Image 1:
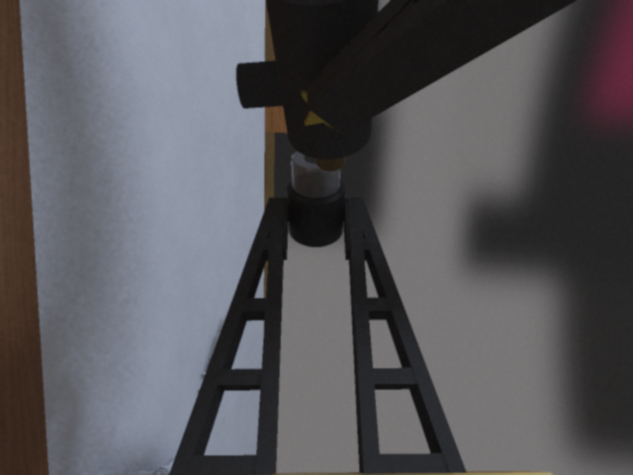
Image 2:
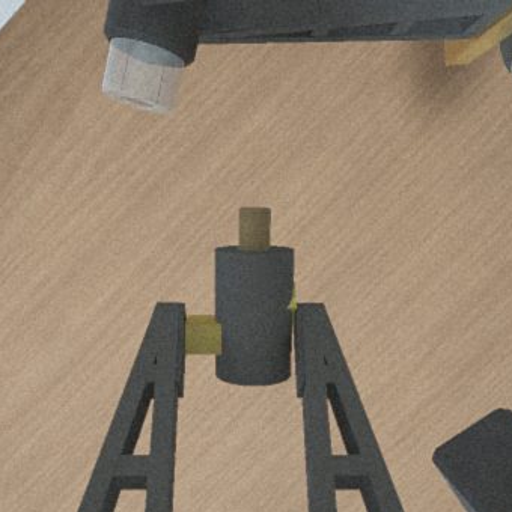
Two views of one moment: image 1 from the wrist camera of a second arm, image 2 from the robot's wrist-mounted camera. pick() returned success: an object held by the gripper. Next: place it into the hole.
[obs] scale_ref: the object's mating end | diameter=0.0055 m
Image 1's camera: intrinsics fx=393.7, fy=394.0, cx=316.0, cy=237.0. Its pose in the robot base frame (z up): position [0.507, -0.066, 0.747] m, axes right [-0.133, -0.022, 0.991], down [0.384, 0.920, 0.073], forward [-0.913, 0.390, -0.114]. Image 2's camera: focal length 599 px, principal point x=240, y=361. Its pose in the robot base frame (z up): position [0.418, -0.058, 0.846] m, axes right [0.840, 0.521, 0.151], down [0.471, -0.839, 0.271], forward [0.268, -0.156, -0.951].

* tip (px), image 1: x=330, y=161
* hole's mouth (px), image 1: x=316, y=156
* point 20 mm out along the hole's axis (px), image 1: x=316, y=73
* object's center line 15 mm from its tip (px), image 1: x=327, y=88
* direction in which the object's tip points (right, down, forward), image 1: [0.07, 0.58, 0.81]
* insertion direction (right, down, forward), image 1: [0.00, 0.77, 0.64]
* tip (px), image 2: x=254, y=207
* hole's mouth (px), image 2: x=137, y=102
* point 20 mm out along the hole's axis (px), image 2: x=113, y=220
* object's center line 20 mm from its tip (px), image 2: x=253, y=321
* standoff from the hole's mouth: 11.8 mm
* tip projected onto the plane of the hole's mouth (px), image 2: x=272, y=137
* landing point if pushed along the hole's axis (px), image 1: x=329, y=213
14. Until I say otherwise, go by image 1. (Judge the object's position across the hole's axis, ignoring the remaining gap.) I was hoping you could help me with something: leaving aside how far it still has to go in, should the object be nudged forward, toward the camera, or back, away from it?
back
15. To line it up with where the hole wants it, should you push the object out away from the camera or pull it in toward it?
Push out
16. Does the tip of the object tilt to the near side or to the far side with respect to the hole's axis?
far side
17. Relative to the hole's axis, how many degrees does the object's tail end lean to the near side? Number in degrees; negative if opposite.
+14
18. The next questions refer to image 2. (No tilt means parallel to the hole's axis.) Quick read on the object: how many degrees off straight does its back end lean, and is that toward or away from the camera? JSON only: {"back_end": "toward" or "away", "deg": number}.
{"back_end": "away", "deg": 3}
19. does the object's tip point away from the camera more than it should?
no
